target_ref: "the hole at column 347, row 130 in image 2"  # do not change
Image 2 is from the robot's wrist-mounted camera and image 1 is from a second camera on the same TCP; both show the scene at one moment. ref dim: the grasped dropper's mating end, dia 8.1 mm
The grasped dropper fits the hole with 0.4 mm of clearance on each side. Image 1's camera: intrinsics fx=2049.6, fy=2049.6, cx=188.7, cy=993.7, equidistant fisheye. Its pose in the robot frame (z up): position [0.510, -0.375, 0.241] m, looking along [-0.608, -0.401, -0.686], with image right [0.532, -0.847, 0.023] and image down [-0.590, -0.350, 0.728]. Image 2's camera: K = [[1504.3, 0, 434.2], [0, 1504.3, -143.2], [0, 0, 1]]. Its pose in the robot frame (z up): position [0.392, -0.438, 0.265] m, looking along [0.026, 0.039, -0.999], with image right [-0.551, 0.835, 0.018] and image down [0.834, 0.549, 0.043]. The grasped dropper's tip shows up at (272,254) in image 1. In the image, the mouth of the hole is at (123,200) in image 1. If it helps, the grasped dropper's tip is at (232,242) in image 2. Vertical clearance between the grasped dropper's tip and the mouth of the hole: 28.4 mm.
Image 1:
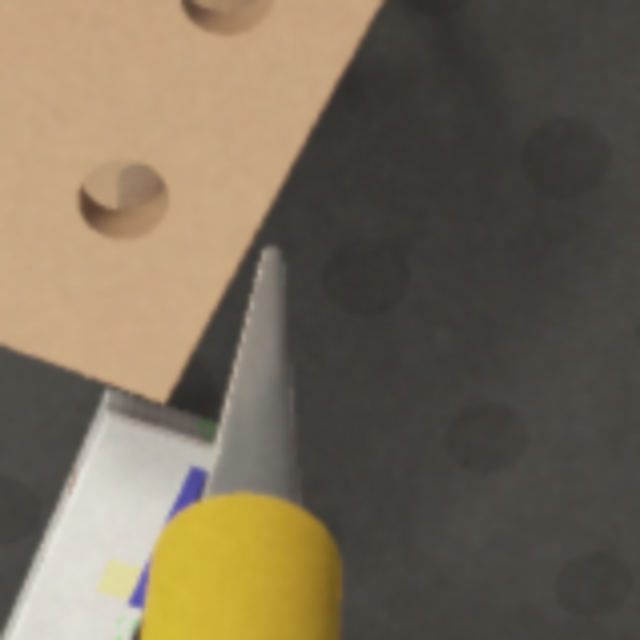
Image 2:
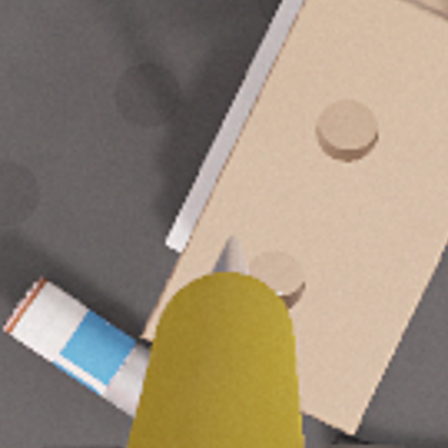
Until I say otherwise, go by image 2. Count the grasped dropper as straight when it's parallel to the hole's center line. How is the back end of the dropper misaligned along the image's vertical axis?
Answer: Tilted up
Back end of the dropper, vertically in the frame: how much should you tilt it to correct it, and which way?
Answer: 4°, down
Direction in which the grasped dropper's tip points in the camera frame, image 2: [-0.12, 0.04, 0.99]
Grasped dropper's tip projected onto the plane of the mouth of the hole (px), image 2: (255,182)
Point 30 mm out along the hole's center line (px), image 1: (122,343)
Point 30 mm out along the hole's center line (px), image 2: (337,186)
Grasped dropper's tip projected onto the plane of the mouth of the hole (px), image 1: (255,128)
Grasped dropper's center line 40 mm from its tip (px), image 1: (248,545)
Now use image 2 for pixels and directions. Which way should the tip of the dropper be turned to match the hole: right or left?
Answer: Right
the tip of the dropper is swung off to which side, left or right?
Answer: left
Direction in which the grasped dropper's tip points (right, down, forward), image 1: [0.07, -0.78, 0.62]
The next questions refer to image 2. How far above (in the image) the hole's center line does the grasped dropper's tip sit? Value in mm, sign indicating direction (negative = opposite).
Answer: -7.3
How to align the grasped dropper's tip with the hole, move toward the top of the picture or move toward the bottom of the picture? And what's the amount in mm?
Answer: Up, 7.3 mm
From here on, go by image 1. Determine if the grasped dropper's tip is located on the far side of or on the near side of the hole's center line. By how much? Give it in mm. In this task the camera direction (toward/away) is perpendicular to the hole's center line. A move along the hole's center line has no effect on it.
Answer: Near side, 6.9 mm
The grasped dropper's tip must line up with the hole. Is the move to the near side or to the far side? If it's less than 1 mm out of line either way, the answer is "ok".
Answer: Far side
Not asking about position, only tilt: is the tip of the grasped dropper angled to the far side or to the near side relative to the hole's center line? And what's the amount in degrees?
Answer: Near side, 4°
